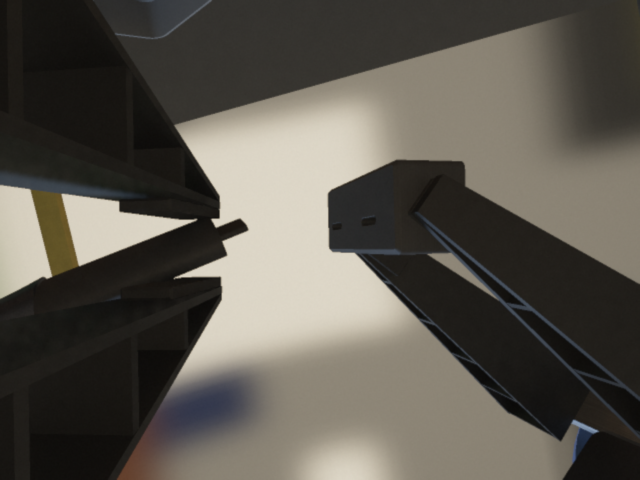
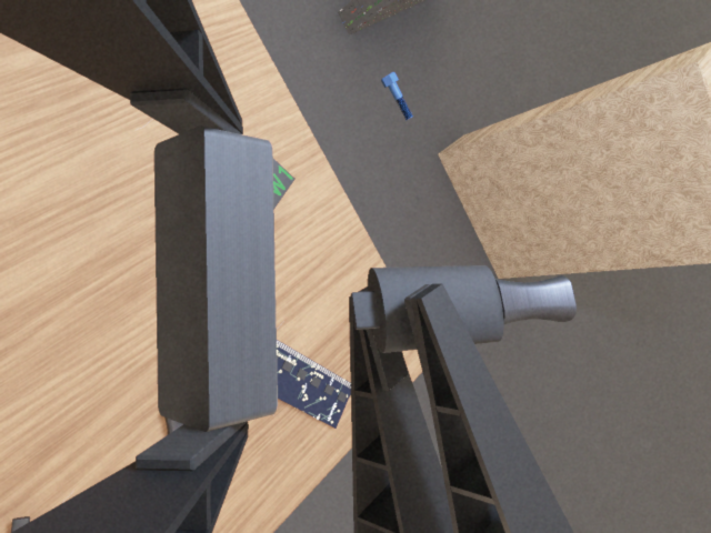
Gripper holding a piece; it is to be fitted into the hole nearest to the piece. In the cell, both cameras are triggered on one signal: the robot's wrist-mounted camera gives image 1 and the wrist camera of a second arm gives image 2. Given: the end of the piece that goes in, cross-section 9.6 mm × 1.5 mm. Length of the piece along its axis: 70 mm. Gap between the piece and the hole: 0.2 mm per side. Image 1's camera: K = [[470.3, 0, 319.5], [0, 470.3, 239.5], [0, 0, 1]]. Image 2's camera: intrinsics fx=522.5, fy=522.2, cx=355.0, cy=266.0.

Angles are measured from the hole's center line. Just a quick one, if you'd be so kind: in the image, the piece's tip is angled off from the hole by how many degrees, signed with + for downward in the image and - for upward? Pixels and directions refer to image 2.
-2°

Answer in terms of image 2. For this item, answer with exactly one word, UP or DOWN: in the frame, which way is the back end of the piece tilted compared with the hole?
DOWN

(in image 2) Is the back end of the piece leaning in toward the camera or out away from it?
toward

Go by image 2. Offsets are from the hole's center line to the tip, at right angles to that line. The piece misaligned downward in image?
No

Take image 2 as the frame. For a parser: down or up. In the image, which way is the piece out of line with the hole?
up
